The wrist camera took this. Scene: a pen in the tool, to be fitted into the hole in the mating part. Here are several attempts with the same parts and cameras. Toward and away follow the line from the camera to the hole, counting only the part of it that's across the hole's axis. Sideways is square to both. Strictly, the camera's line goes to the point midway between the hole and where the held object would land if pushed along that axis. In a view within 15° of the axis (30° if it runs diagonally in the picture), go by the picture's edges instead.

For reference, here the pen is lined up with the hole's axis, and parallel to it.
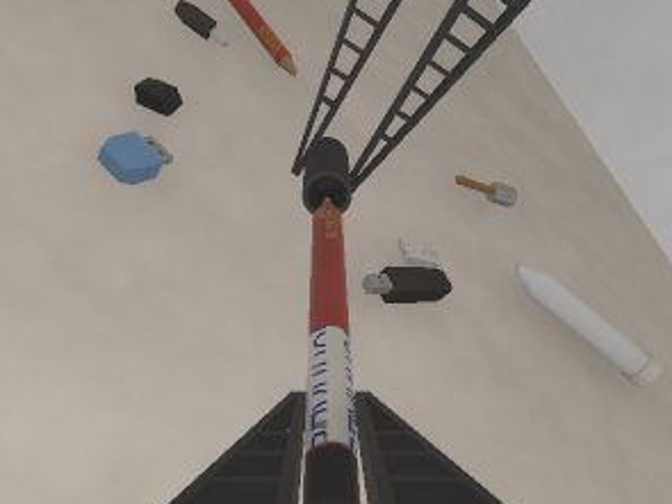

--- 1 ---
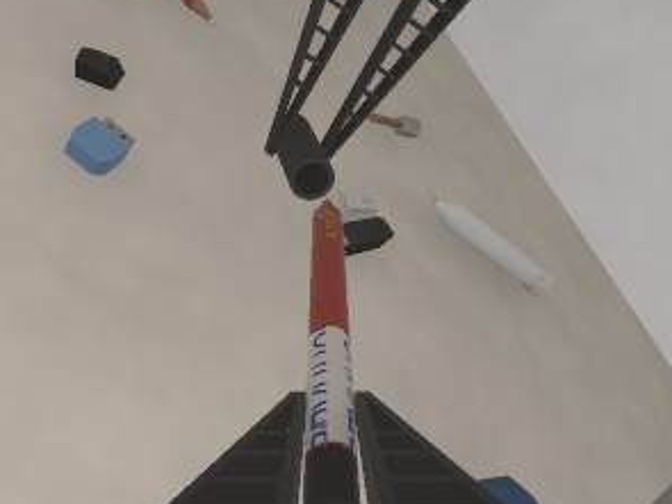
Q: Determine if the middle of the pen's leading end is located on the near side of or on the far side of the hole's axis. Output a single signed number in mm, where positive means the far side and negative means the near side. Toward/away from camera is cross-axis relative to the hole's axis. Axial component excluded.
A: -4
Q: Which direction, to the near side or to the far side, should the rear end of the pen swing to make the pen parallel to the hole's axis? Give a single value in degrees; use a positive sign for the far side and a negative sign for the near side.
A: +14.8
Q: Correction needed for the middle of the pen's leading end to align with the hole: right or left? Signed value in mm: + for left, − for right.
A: +2
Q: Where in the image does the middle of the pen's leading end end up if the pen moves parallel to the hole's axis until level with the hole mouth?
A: (312, 168)
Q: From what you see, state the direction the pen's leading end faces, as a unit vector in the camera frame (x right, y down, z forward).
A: [0.00, -0.57, 0.82]

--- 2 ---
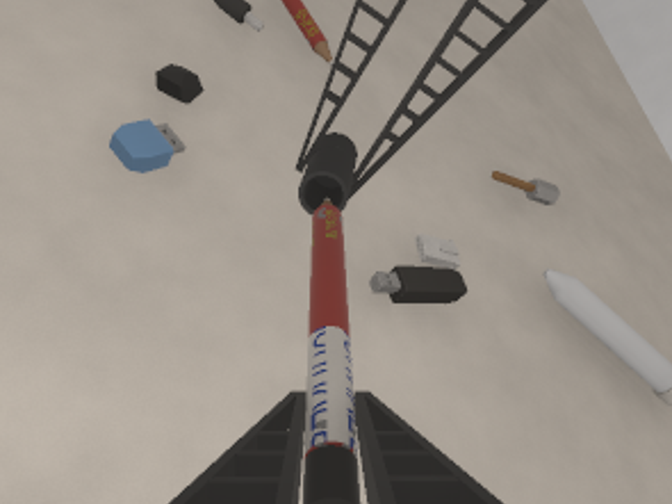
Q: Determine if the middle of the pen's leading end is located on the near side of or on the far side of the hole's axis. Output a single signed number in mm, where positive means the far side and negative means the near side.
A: +1
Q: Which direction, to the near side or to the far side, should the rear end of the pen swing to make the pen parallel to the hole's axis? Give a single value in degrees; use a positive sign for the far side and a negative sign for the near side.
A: +3.9
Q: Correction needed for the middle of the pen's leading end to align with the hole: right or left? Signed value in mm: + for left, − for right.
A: +2
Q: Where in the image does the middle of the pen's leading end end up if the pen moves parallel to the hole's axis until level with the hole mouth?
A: (327, 198)
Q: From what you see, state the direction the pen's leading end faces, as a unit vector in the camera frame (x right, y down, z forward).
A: [0.00, -0.57, 0.82]

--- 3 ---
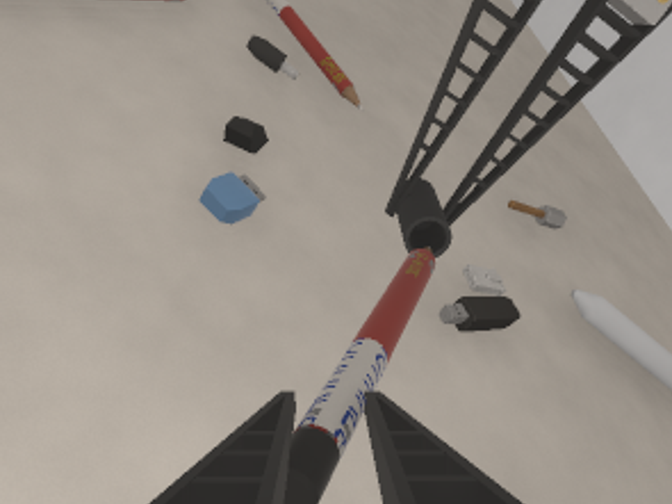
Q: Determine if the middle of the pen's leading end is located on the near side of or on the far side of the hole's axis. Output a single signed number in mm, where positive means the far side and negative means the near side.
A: -2
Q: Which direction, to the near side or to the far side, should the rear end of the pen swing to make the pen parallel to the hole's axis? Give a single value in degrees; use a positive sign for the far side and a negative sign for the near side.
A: +14.9
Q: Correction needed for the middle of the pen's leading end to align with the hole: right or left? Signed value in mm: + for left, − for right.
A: -1
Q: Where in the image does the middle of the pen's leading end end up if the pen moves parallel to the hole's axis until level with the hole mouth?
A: (425, 235)
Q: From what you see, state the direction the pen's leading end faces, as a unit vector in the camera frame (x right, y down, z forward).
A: [0.31, -0.41, 0.86]

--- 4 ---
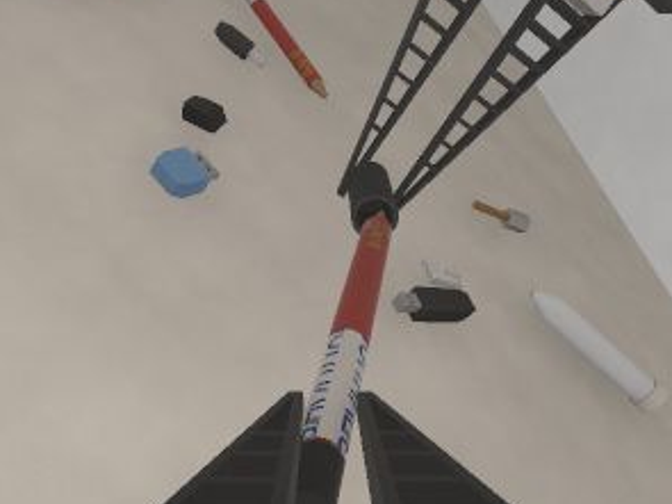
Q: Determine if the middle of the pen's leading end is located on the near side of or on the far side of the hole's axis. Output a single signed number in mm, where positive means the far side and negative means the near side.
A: -6
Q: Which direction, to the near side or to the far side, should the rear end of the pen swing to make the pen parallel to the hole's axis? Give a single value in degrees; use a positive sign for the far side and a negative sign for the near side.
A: +3.1
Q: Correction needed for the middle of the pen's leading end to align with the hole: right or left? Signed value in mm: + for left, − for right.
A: +3
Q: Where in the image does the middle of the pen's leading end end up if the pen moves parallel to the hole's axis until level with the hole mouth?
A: (379, 201)
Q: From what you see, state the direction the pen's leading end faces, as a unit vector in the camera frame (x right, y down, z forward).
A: [0.17, -0.53, 0.83]

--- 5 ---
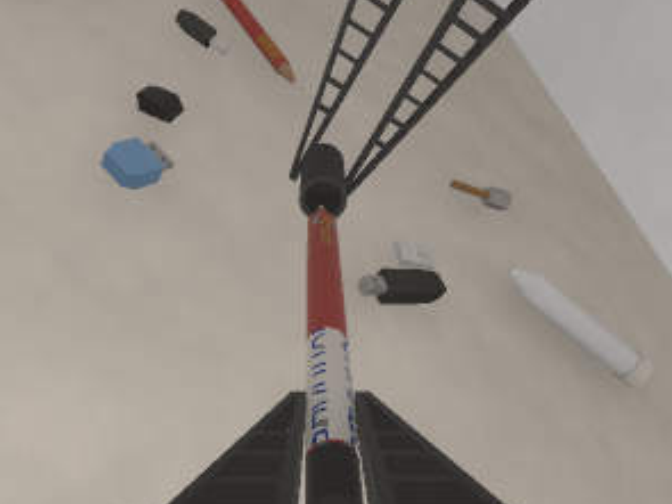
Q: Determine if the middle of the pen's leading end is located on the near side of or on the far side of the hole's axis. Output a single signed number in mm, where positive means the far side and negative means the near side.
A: -1
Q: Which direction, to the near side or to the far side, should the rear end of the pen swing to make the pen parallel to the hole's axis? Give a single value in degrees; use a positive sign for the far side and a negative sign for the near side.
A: +1.2
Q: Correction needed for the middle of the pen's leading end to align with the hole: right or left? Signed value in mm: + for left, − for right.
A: -1
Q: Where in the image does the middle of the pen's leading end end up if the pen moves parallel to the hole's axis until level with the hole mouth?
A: (321, 196)
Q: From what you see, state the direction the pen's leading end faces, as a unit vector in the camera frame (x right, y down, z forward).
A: [-0.02, -0.54, 0.84]

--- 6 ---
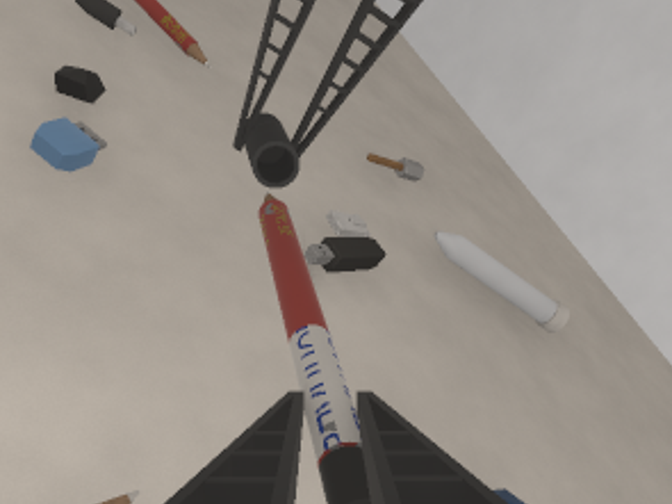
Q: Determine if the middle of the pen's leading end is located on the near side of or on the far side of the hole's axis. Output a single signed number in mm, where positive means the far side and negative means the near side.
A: +2
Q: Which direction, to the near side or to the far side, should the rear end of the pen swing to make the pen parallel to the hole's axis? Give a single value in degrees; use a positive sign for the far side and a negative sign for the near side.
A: -1.4
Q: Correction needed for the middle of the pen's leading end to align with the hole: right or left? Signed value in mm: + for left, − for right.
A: -7
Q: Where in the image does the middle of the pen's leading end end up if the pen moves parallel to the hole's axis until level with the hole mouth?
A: (261, 175)
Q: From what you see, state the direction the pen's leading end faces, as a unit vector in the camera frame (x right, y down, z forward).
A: [-0.19, -0.58, 0.79]

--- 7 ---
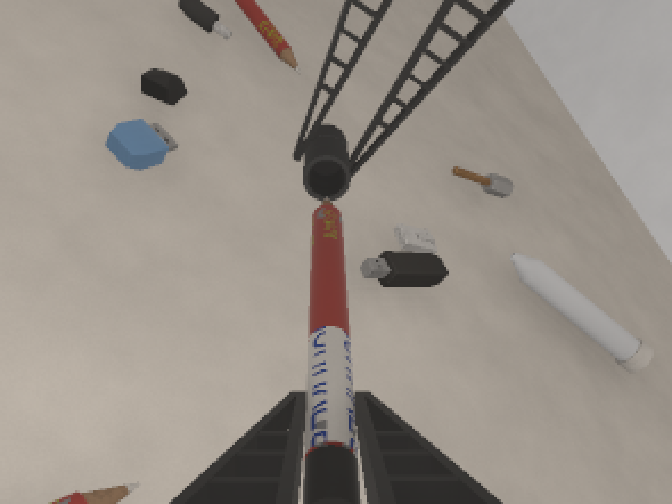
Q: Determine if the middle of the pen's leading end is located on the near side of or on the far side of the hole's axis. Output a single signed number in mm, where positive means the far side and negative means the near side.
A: +2
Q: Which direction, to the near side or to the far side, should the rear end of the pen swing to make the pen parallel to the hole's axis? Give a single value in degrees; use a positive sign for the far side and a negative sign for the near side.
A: 0.0
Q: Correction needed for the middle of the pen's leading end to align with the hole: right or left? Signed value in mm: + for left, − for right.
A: 0
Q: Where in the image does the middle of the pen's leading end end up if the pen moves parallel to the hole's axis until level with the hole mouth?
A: (326, 183)
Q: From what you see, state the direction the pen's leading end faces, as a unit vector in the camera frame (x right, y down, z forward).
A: [0.00, -0.57, 0.82]
